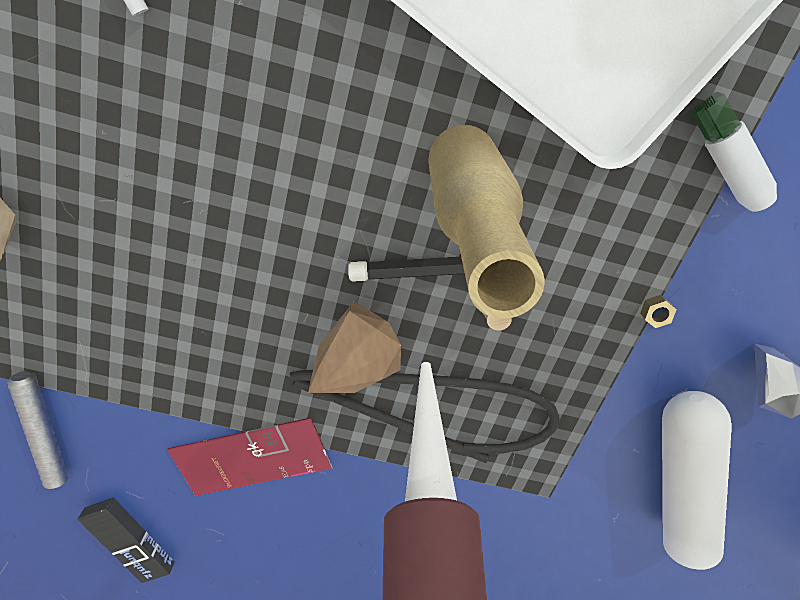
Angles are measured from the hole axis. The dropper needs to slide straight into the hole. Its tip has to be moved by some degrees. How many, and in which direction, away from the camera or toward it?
21 degrees, away from the camera.

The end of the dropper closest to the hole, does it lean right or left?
It leans right.

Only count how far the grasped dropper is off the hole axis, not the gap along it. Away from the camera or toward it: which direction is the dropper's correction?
Toward the camera.

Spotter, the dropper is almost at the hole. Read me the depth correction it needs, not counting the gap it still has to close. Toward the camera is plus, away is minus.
+14.4 mm

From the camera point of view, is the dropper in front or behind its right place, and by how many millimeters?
Behind, 14.4 mm

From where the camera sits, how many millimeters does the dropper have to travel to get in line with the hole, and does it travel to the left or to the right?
22.3 mm, to the right

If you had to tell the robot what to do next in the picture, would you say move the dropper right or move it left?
I'd say move it right.

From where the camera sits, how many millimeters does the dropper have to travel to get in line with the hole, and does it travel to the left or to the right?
22.3 mm, to the right
